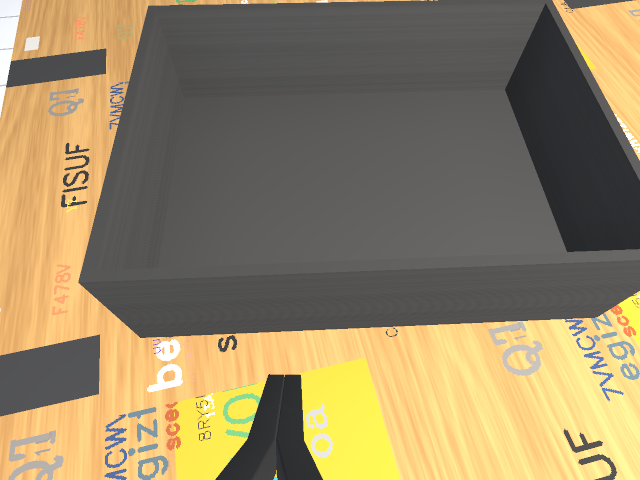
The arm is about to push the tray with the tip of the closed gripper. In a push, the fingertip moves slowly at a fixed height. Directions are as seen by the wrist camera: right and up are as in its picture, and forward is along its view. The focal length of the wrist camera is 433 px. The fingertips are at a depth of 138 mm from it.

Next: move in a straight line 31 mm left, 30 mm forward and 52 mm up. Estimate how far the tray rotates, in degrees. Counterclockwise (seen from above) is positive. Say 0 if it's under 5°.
-15

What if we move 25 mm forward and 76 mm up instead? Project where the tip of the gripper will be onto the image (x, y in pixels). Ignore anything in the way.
(290, 163)

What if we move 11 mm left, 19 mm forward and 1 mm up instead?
(259, 370)
